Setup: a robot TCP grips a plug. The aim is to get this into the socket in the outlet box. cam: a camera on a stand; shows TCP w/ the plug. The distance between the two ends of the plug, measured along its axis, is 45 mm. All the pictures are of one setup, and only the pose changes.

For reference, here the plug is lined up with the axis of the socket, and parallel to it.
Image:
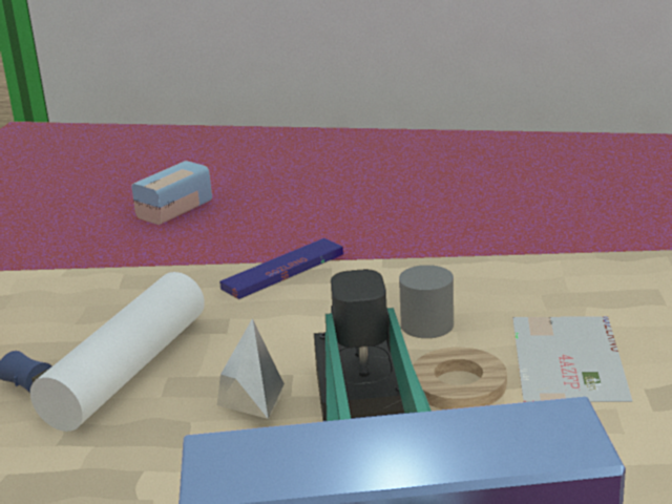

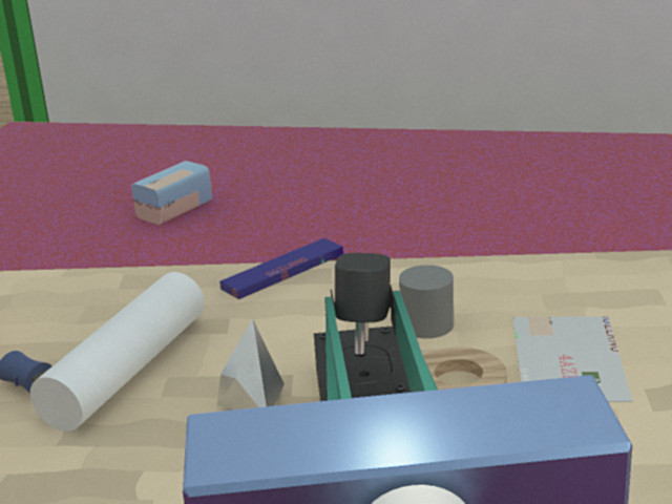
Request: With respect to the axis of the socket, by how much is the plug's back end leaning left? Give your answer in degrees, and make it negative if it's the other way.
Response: -3
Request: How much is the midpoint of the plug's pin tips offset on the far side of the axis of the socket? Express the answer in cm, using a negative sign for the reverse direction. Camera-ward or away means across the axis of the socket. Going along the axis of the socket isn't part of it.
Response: -0.22
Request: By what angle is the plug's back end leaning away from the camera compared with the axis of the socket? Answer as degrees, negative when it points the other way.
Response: +11
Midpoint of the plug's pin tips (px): (361, 347)
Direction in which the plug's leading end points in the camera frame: [0.00, 0.97, 0.25]
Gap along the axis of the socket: 1.13 cm

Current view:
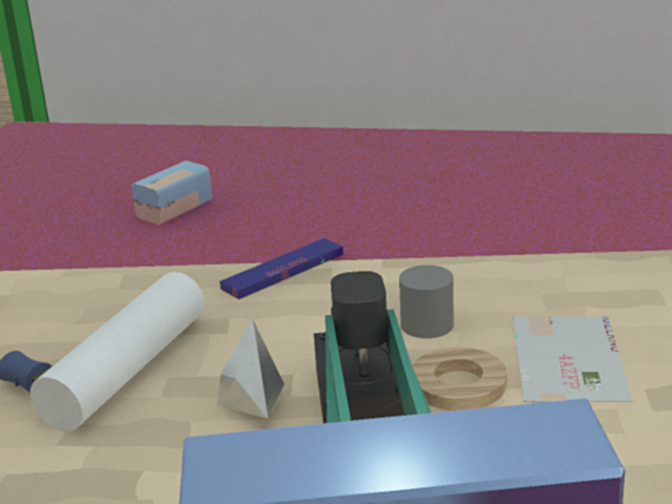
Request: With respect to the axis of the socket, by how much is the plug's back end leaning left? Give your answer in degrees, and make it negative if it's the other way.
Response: 0
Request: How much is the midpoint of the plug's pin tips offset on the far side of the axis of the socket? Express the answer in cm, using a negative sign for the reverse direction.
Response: +0.03
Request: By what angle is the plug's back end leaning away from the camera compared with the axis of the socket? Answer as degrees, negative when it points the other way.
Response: 0
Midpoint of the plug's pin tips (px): (362, 363)
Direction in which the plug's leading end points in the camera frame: [0.05, 0.90, 0.43]
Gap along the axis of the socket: 0.02 cm

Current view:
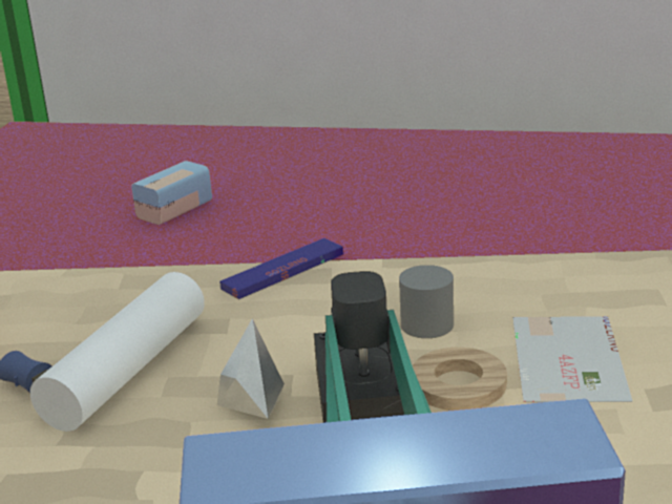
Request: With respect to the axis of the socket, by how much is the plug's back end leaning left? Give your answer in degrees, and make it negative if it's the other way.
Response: 0
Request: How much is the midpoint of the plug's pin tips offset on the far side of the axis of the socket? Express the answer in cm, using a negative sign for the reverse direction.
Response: +0.01
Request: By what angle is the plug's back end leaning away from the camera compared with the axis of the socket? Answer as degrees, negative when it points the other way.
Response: 0
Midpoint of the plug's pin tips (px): (362, 363)
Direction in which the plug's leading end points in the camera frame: [0.05, 0.90, 0.43]
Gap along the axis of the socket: 0.02 cm

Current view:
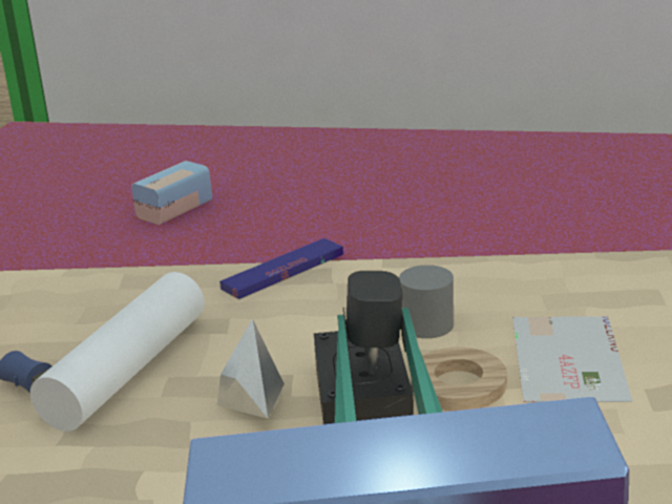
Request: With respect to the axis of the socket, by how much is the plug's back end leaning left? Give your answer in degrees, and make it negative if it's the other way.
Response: -5
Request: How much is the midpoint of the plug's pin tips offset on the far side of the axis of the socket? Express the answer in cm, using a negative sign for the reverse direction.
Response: +0.02
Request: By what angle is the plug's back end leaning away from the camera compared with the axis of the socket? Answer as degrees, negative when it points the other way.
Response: 0
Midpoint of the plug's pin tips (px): (370, 362)
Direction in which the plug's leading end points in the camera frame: [-0.04, 0.90, 0.43]
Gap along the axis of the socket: 0.03 cm

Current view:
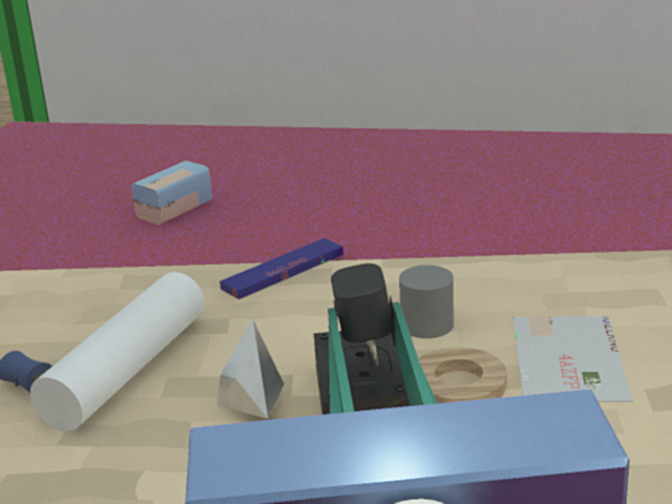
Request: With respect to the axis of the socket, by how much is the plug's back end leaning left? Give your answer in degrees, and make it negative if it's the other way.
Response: +7
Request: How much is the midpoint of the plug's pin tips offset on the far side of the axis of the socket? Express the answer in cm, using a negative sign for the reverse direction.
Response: +0.34
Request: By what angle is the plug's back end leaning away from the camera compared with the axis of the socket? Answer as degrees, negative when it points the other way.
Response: 0
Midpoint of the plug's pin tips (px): (372, 355)
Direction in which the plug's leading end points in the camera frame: [0.18, 0.88, 0.43]
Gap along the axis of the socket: 0.26 cm

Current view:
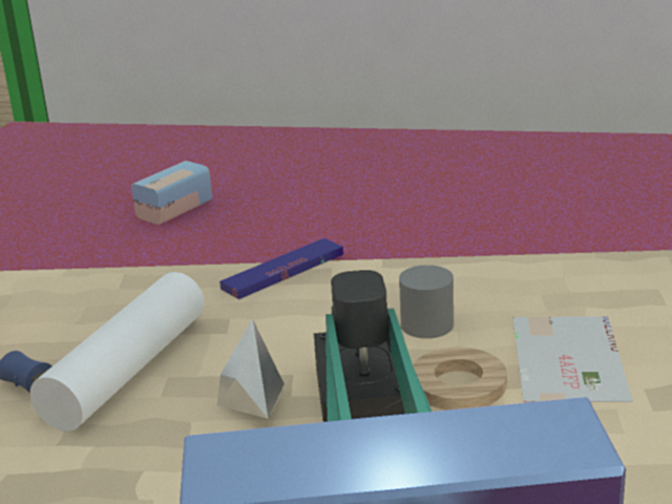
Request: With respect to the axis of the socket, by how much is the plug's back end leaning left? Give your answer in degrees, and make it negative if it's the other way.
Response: 0
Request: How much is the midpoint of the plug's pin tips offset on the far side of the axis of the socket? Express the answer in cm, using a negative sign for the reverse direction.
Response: +0.03
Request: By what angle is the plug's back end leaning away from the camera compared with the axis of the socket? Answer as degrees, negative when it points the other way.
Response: 0
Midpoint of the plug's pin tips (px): (362, 362)
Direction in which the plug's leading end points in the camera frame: [0.06, 0.90, 0.44]
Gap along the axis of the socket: 0.07 cm

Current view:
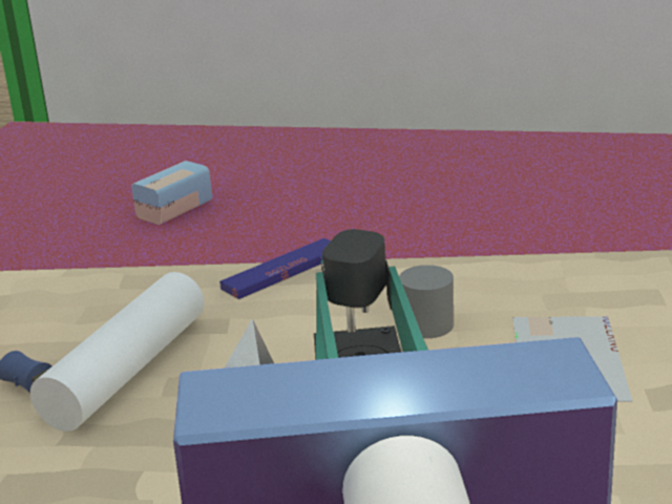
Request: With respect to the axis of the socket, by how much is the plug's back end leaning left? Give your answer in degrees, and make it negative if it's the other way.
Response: +1
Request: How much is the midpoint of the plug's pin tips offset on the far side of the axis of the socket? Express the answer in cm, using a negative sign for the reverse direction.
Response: +1.38
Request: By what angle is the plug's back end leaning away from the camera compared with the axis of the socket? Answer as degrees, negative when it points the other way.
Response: -3
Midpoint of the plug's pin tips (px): (358, 321)
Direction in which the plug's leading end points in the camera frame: [0.06, 0.87, 0.48]
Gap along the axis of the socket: 1.72 cm
